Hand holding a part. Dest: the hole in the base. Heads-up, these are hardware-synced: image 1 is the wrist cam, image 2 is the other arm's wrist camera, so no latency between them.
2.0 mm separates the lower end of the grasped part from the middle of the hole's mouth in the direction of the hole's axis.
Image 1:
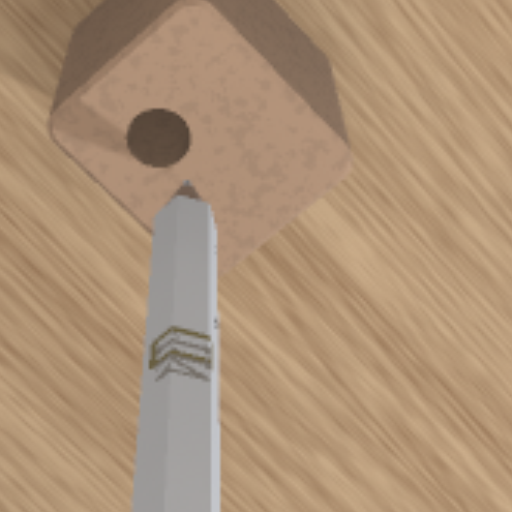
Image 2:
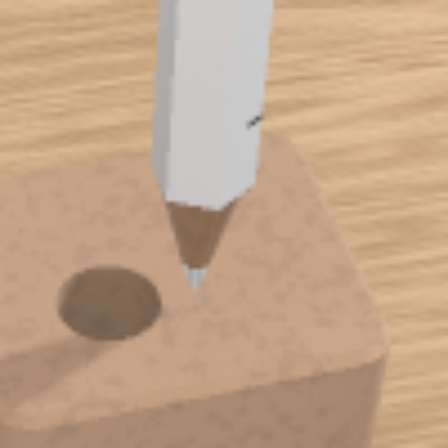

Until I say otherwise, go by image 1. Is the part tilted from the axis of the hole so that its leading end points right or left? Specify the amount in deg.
0°
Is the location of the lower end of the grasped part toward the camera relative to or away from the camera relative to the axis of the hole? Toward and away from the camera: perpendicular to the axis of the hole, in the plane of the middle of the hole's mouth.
away
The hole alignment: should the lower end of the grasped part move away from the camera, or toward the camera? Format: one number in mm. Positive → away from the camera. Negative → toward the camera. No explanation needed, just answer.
-7.5
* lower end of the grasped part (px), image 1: (187, 183)
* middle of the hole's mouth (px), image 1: (158, 138)
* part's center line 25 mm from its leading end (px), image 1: (184, 250)
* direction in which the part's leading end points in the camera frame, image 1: [0.00, -0.43, 0.90]
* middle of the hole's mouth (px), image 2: (108, 303)
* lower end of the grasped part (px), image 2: (194, 284)
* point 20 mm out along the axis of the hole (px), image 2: (112, 160)
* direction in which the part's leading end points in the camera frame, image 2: [-0.01, 0.57, 0.82]
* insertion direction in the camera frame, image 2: [0.00, 0.57, 0.82]
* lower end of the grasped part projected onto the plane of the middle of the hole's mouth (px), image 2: (193, 298)
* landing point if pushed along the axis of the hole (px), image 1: (187, 178)
